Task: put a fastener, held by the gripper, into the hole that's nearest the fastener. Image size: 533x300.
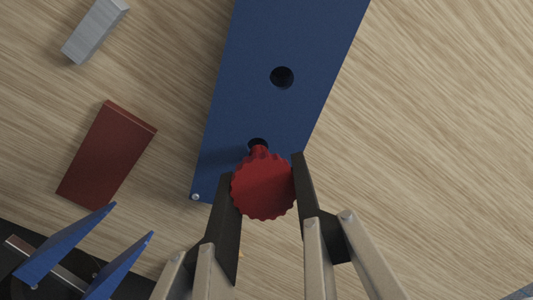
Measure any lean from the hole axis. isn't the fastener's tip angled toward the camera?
no
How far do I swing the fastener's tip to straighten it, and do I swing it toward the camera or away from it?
16°, toward the camera
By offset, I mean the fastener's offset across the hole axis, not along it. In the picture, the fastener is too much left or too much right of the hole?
Too much right
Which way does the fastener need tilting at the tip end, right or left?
Right
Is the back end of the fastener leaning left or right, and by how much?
Right, 3°
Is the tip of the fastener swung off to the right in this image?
No.
